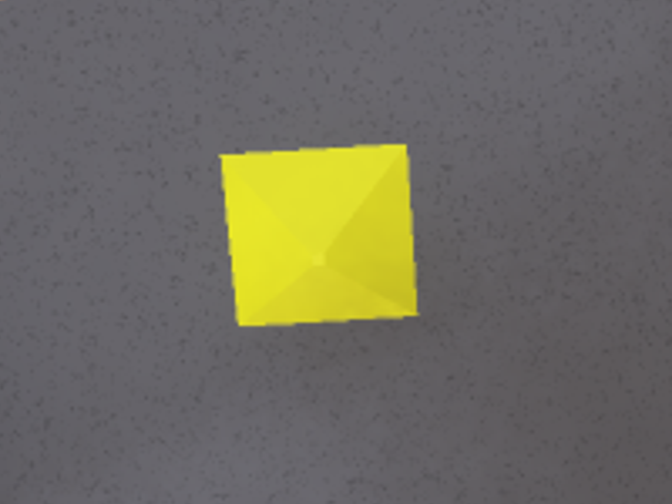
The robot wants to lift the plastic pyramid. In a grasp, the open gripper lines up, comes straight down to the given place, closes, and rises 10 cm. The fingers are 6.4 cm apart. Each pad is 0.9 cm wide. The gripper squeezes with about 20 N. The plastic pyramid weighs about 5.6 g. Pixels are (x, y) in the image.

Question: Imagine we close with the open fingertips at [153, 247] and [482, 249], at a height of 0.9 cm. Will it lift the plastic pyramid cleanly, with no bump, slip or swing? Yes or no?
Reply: No
